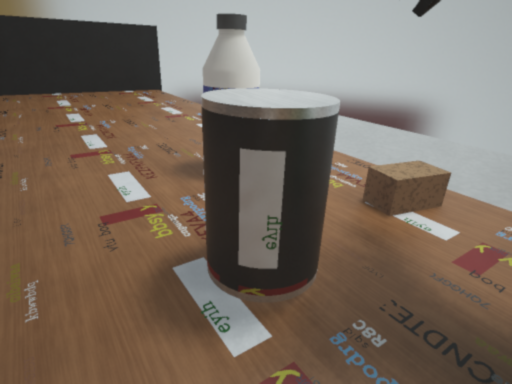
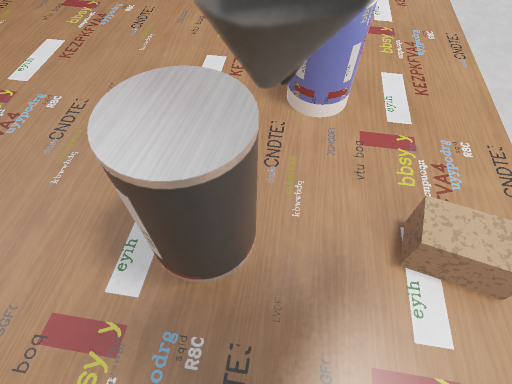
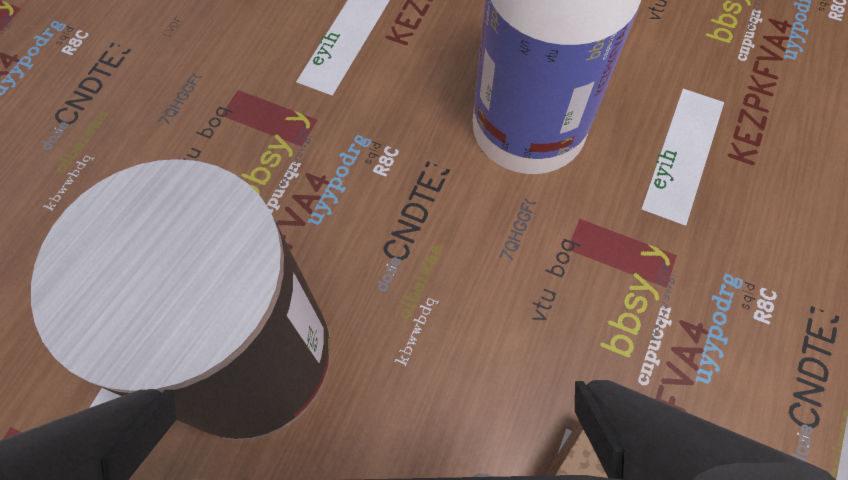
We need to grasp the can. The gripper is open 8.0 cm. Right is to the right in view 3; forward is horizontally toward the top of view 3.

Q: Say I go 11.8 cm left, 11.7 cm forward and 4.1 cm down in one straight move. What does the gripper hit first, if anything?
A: Nothing
